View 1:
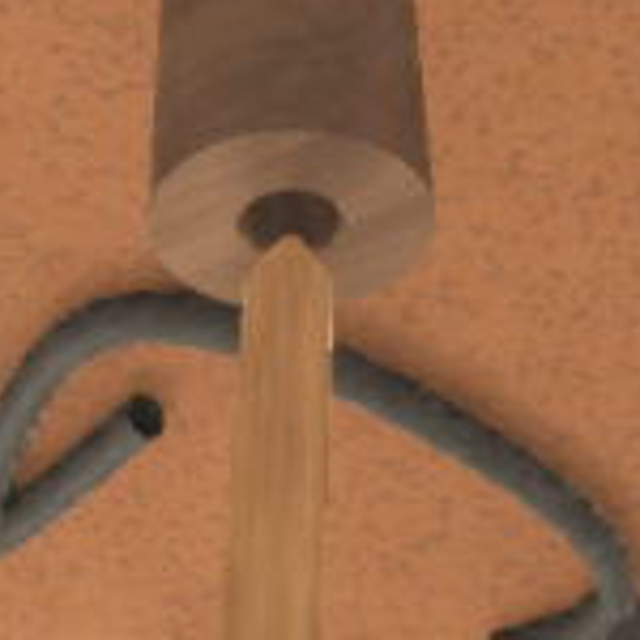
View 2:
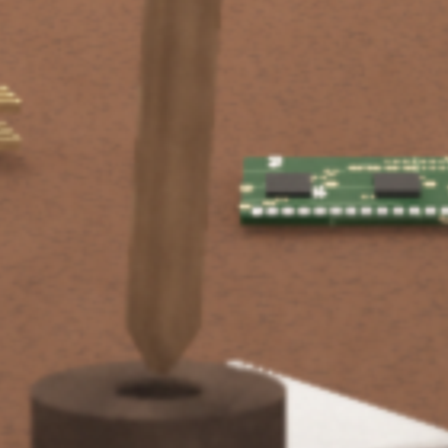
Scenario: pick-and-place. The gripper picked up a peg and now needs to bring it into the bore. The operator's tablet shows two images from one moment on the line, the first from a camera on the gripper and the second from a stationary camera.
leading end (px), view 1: [291, 241]
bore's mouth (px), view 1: [291, 224]
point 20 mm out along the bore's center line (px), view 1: [297, 503]
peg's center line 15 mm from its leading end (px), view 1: [280, 442]
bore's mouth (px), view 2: [158, 388]
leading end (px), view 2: [159, 371]
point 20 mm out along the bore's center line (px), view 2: [157, 140]
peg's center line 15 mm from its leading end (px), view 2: [171, 185]
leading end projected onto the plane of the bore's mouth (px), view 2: [159, 388]
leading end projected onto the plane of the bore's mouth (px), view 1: [290, 224]

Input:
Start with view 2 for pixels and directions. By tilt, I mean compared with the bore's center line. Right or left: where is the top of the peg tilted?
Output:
right

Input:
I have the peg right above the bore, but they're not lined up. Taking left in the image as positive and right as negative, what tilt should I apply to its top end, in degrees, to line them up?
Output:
4°
